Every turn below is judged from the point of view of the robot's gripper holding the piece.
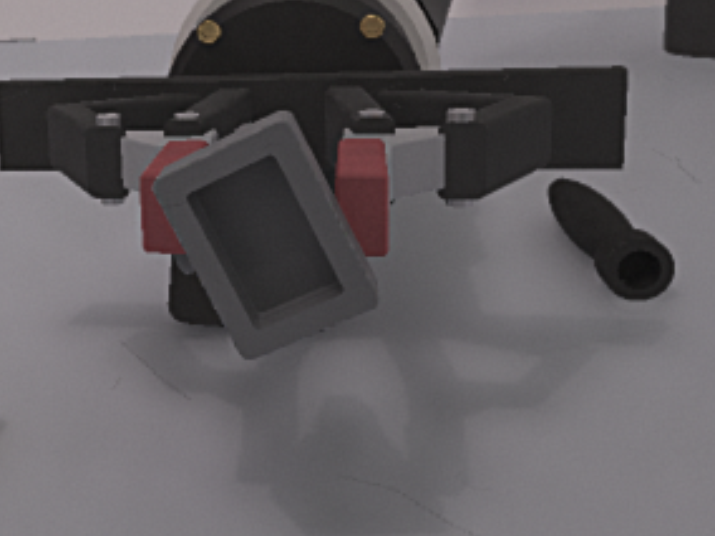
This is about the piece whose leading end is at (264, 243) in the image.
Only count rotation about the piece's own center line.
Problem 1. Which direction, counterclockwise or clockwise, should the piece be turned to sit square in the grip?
Counterclockwise
